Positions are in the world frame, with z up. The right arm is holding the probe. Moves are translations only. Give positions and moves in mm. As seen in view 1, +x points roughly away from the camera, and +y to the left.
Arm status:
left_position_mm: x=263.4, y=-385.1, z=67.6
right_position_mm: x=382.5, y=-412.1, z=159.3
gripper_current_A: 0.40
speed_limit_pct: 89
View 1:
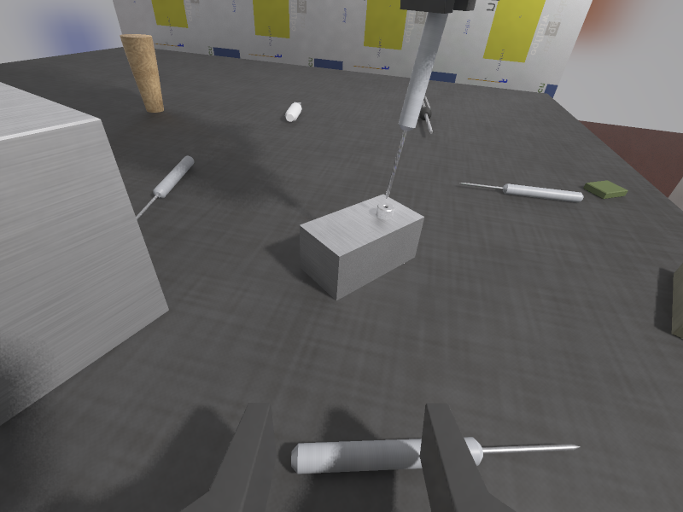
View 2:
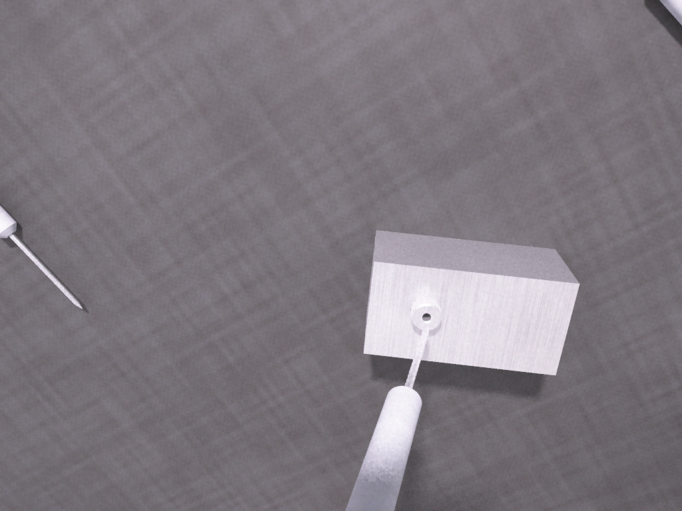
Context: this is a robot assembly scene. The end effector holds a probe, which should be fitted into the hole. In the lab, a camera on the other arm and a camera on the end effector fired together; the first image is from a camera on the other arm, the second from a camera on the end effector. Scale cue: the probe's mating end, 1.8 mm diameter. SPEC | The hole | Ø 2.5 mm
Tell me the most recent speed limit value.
89%

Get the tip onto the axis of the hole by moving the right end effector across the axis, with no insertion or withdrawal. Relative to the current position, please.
x=-0.3, y=-0.3, z=0.0
